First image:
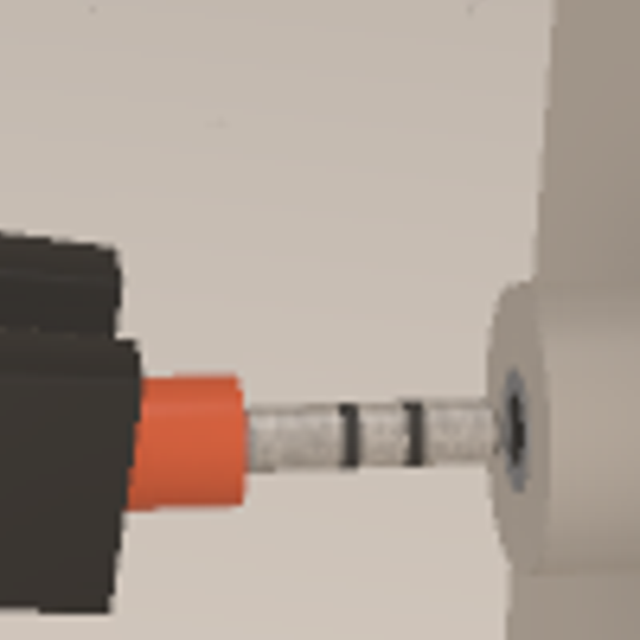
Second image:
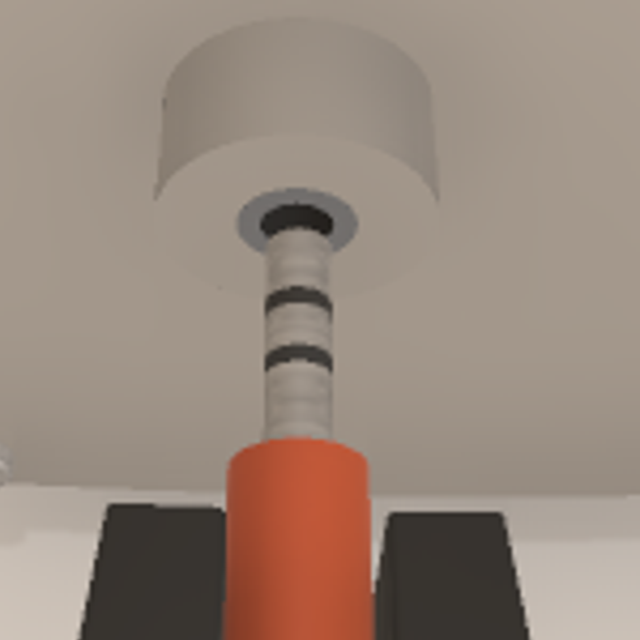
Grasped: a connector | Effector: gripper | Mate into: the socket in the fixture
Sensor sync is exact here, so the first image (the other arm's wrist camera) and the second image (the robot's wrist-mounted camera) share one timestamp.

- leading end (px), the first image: [497, 430]
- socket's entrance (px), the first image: [516, 430]
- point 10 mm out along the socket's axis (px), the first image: [332, 436]
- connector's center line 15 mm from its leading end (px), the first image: [219, 441]
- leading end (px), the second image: [298, 240]
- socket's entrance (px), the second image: [296, 225]
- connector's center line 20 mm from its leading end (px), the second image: [298, 582]
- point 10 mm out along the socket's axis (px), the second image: [295, 382]
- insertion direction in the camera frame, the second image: [-0.01, -0.77, 0.64]
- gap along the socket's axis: 1.1 mm
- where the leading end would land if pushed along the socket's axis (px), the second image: [298, 224]
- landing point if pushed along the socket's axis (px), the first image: [516, 429]

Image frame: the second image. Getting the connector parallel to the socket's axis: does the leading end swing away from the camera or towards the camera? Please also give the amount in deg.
0°
